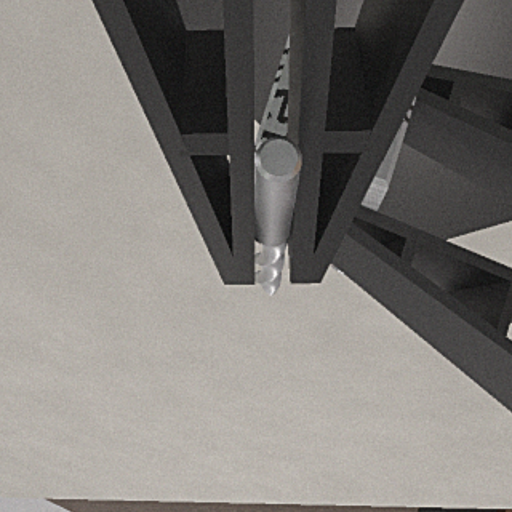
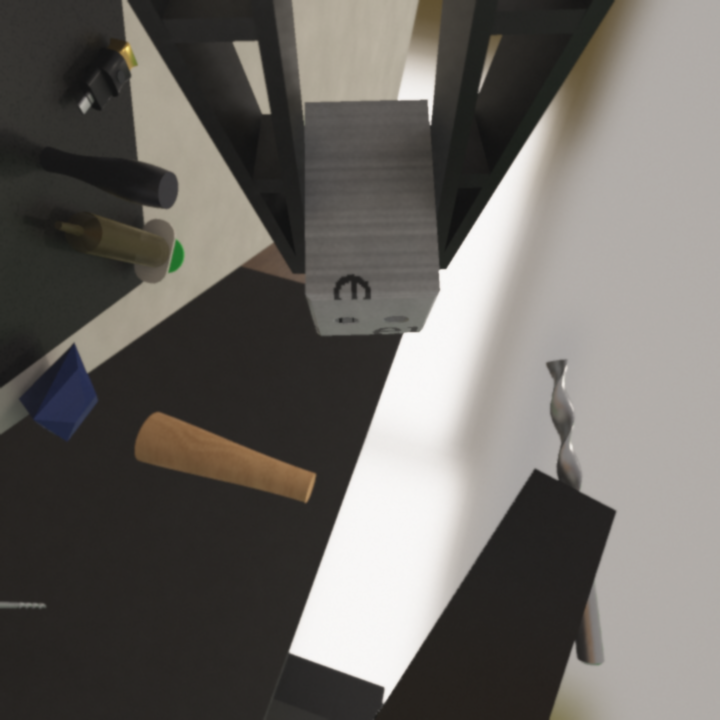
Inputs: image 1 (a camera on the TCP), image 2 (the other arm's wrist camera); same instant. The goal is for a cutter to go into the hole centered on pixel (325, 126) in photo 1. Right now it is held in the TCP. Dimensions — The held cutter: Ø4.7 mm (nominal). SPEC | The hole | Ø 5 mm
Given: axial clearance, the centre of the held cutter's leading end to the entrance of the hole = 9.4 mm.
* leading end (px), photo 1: [266, 282]
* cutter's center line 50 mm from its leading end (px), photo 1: [276, 179]
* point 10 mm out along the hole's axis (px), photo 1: [331, 102]
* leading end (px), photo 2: [556, 361]
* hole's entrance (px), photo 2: [395, 319]
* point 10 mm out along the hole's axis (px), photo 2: [397, 367]
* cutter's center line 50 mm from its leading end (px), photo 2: [586, 625]
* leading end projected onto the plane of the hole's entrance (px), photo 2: [551, 317]
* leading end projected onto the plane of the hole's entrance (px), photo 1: [265, 294]
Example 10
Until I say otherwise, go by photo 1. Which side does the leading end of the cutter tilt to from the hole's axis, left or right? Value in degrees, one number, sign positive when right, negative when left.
0
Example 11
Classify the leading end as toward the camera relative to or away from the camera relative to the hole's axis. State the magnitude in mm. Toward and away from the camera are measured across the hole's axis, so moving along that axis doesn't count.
toward, 32.5 mm
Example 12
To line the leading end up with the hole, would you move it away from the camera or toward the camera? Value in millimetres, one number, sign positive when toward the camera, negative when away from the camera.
-32.5
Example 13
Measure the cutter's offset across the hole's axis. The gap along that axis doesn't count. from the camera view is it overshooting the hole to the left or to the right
to the left
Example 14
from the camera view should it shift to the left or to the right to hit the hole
to the right
